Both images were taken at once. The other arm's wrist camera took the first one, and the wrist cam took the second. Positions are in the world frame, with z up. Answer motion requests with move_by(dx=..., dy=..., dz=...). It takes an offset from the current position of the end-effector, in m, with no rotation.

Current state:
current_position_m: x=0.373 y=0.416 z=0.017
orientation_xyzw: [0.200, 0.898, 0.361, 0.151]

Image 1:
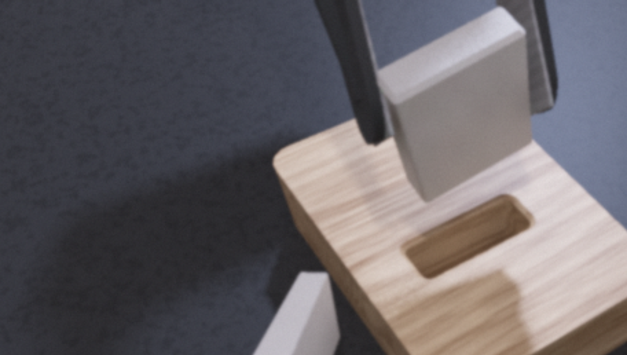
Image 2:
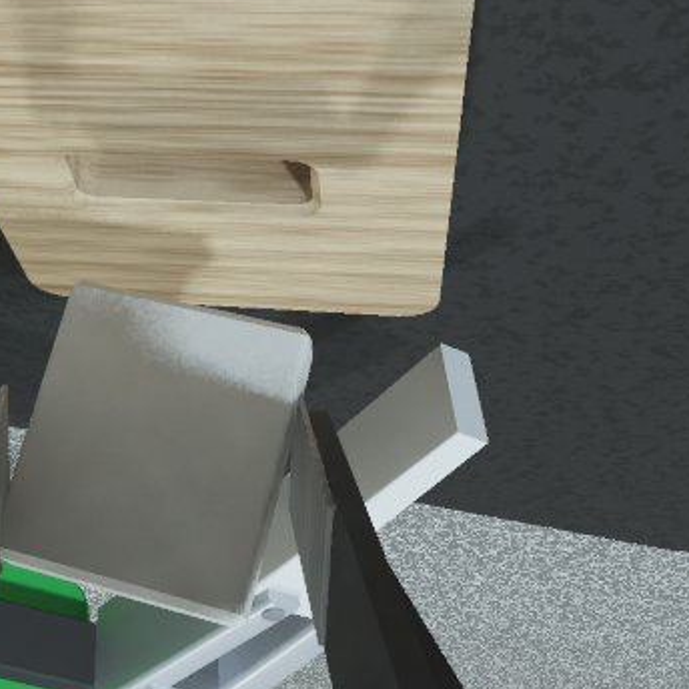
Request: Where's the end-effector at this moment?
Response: x=0.373 y=0.416 z=0.017
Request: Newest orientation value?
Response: [0.200, 0.898, 0.361, 0.151]
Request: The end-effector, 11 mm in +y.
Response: move_by(dx=0.000, dy=0.011, dz=0.000)
